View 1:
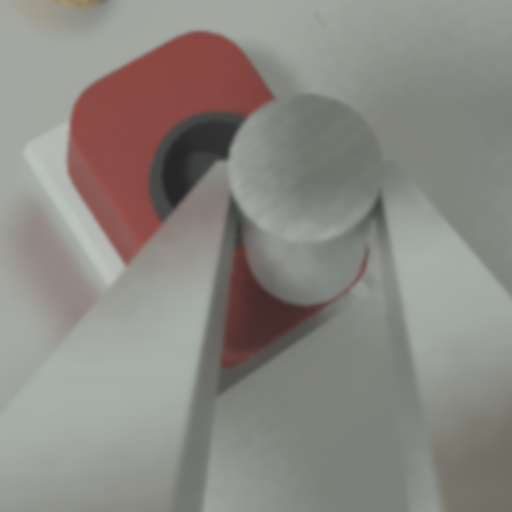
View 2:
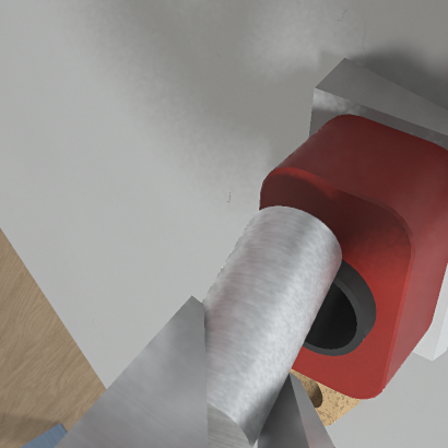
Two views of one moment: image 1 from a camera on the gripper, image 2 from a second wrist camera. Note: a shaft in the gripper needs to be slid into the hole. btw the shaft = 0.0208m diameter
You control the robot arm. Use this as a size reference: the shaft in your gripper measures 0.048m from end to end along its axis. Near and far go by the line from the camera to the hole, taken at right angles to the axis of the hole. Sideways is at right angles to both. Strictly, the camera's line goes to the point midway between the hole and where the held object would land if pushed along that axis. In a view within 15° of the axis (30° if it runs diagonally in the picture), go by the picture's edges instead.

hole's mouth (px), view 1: x=220, y=176
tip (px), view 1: x=305, y=245
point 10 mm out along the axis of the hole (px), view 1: x=229, y=161
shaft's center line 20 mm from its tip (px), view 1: x=305, y=217
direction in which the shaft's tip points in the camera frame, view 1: [0.00, 0.28, 0.96]
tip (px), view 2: x=293, y=245
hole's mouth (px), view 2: x=314, y=310
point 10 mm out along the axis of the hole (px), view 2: x=291, y=336
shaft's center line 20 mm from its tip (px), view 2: x=256, y=315
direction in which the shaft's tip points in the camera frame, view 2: [0.39, -0.73, 0.56]
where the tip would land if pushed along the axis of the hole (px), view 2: x=303, y=235
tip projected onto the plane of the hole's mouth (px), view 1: x=300, y=250
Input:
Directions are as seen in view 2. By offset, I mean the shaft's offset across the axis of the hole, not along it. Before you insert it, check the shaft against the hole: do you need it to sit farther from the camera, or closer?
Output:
Farther
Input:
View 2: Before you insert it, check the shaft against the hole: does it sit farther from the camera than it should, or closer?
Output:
Closer
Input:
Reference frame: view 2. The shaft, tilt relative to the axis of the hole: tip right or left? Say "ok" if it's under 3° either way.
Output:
left
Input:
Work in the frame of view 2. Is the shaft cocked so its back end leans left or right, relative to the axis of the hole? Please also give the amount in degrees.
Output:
13° right
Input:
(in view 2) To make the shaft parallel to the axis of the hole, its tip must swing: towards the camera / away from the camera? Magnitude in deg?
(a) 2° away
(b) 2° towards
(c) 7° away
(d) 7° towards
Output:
a
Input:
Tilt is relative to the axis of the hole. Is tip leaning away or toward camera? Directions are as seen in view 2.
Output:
toward
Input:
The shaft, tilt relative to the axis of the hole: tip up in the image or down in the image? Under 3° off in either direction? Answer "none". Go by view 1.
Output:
none
